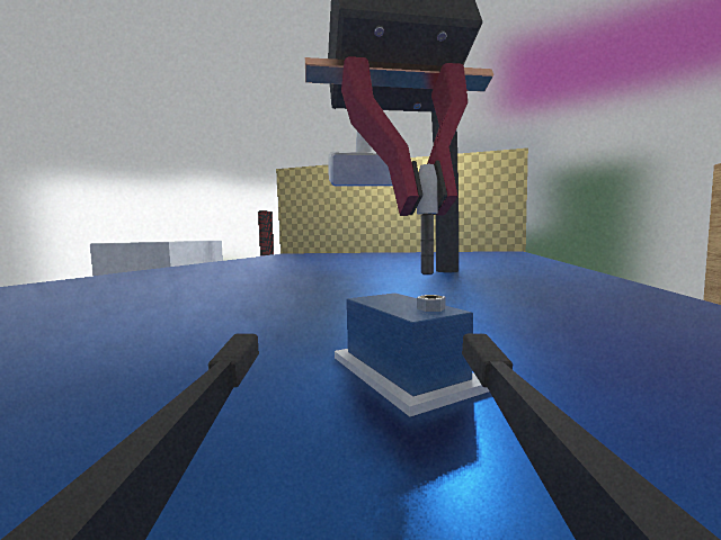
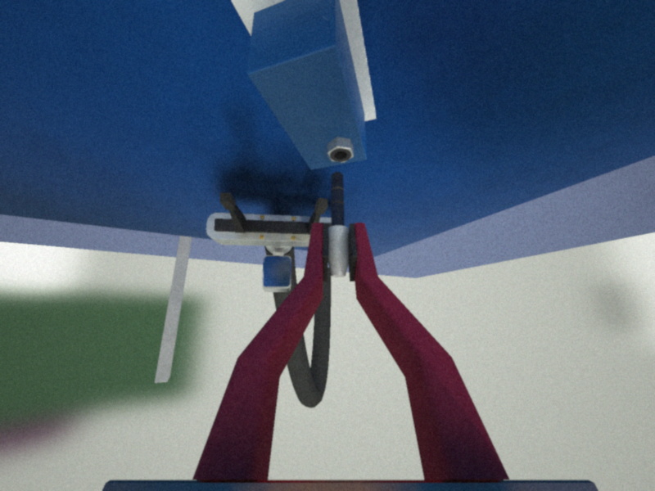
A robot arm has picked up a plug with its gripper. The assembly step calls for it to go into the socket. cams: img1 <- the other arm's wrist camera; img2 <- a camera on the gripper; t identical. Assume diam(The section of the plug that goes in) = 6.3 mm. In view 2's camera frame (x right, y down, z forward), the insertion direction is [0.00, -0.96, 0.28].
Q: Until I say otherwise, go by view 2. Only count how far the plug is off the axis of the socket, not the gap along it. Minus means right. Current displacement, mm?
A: 1.9 mm
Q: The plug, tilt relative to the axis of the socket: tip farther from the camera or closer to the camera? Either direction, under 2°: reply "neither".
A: neither
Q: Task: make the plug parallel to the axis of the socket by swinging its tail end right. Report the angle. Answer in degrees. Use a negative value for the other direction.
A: 0
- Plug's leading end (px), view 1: (427, 274)
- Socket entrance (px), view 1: (431, 296)
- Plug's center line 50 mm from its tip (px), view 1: (426, 171)
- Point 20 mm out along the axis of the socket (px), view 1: (431, 257)
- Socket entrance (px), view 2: (340, 155)
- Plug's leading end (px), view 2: (337, 174)
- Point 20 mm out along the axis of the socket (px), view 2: (341, 189)
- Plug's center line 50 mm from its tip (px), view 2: (338, 270)
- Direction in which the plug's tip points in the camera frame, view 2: [0.00, -0.96, 0.28]
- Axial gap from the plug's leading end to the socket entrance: 11.3 mm
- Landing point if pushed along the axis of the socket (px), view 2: (337, 155)
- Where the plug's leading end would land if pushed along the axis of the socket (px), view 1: (427, 297)
